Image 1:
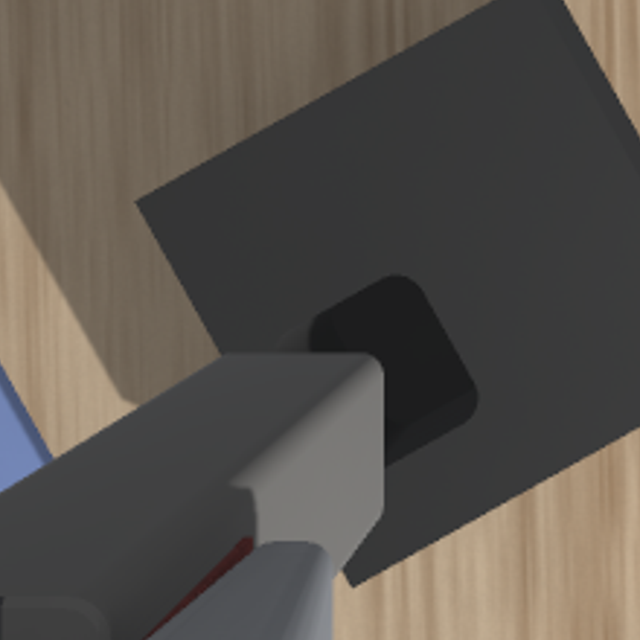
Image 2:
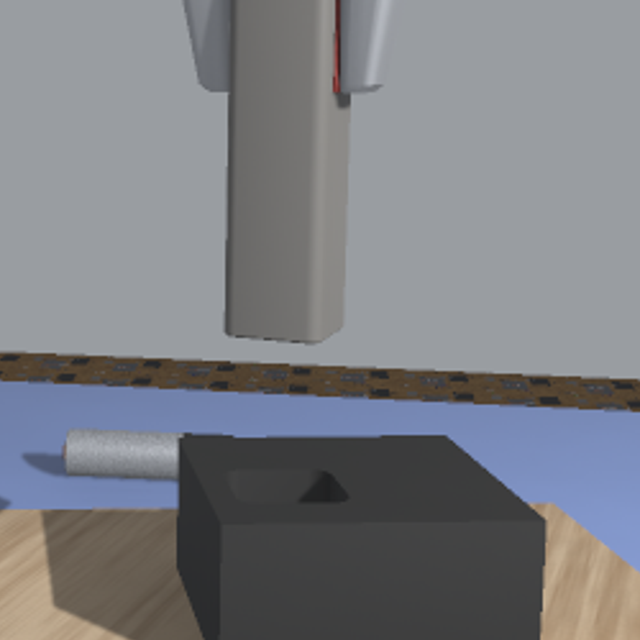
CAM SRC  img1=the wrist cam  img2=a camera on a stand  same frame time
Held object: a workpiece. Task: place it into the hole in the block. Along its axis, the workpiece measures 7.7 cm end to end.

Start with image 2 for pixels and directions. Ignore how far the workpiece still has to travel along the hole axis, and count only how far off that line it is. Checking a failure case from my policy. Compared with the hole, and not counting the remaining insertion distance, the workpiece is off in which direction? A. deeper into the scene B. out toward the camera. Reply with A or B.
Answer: A

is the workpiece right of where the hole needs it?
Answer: no
